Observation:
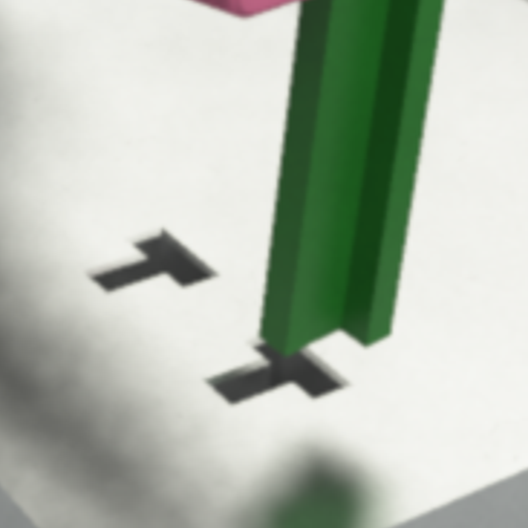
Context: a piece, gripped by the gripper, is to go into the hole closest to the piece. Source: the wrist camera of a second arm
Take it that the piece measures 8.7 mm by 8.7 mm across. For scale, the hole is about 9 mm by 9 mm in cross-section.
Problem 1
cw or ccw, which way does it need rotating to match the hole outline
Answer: cw

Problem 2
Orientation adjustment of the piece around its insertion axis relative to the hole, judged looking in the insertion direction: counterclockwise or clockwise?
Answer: clockwise

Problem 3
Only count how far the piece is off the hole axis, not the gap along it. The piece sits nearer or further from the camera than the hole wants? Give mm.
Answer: Nearer, 4.1 mm.

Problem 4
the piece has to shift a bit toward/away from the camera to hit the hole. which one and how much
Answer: away, 4.1 mm

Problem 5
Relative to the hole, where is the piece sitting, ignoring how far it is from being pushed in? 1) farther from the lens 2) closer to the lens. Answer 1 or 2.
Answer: 2

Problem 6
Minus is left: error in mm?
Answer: 3.4 mm

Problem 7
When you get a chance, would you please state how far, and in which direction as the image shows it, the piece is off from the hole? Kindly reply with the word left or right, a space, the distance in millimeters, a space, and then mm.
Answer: right 3.4 mm

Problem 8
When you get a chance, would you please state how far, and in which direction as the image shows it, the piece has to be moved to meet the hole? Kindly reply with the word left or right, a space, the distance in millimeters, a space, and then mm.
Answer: left 3.4 mm

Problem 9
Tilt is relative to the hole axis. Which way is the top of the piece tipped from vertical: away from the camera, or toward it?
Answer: toward

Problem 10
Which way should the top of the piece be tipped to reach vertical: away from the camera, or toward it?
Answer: away

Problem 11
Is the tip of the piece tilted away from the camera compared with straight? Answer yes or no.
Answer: yes

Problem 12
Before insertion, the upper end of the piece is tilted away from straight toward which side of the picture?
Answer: Right

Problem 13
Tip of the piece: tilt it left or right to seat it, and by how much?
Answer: Right by 4.8°

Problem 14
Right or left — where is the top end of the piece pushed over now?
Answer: It is pushed over to the right.
